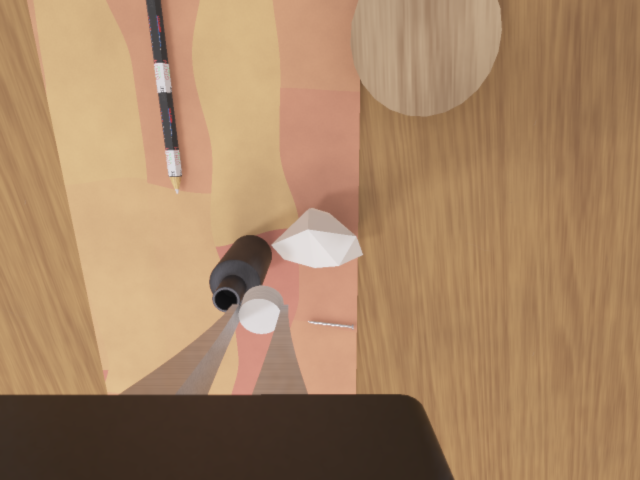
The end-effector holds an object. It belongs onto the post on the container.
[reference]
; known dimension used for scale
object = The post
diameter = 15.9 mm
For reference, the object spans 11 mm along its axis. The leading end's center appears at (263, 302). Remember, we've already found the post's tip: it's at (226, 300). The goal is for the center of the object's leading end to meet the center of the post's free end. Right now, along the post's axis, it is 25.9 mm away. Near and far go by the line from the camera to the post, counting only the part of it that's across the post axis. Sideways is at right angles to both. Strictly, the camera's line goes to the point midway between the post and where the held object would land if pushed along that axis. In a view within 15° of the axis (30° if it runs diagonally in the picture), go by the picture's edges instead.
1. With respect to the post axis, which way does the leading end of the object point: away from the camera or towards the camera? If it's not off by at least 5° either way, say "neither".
towards
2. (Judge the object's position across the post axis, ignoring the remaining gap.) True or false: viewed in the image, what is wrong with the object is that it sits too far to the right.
True
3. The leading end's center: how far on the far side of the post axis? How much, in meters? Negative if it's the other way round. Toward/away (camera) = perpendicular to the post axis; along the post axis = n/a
-0.0207
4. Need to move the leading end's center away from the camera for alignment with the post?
yes
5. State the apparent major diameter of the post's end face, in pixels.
28 px
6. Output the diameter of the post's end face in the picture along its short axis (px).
25 px
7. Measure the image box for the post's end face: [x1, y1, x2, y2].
[211, 287, 240, 312]
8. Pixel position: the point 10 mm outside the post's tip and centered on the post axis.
(221, 308)
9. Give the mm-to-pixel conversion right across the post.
1.8
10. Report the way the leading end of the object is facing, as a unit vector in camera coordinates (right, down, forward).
[0.00, -0.43, 0.90]
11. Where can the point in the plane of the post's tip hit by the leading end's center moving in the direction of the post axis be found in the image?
(270, 282)
